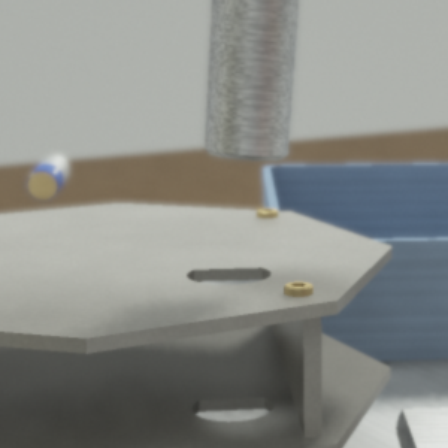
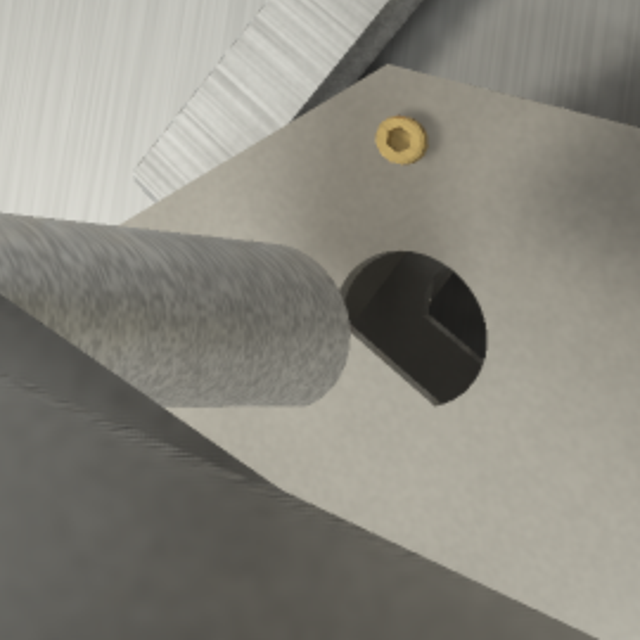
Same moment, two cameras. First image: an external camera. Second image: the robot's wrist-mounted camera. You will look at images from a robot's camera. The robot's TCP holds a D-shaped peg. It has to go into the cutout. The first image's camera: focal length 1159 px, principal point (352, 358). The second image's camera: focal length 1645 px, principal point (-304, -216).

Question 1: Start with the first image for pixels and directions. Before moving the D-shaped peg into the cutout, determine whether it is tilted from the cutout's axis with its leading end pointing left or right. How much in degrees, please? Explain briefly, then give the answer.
Leading end at (245, 156)
20 mm back along its center line: (253, 36)
If it were straight, that would be at (242, 35)
The difference has a component of 10.5 px right
At about 6.0 px/mm, that's 10.5 / 6.0 = 1.8 mm
Its tail end leans asin(1.8 / 20) = 5° that way, so its leading end points left
=> 5° left
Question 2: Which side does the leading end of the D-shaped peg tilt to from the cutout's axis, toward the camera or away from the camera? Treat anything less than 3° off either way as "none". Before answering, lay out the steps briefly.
If it were straight, the D-shaped peg would be seen about 82° from end-on
It's seen about 84° from end-on
Its tail end leans 84 - 82 = 2° away from the camera, so its leading end points toward the camera
=> none
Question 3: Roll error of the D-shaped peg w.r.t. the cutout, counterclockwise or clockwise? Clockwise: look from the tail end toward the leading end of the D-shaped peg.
Counterclockwise
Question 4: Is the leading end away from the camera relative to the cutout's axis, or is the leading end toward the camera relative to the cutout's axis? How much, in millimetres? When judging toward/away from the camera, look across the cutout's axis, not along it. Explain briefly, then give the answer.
The first image: leading end at (245, 156), cutout at (229, 274)
The second image: leading end at (278, 325), cutout at (408, 328)
Let g be the gap along the axis, d the offset away from the first image's camera, and s the offset to the right in the first image
s ≈ 3.5 mm
In the first image it looks 20.2 mm out along the axis: 0.97 g + 0.24 d = 20.2
In the second image it looks -0.8 mm across the axis (down is positive): 0.66 d - 0.75 s = -0.8
Solving: g = 20.1 mm, d = 2.8 mm
=> 2.8 mm away
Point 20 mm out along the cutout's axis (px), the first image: (225, 159)
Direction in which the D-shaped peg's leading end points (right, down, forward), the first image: [-0.09, 0.96, 0.27]
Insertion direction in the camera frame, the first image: [0.00, 0.95, 0.31]
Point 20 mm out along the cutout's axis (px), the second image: (326, 332)
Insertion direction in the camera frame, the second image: [0.67, 0.21, 0.71]
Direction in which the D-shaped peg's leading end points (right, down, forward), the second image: [0.73, 0.24, 0.64]
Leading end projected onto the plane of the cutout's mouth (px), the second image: (363, 322)
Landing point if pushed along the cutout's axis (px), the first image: (248, 270)
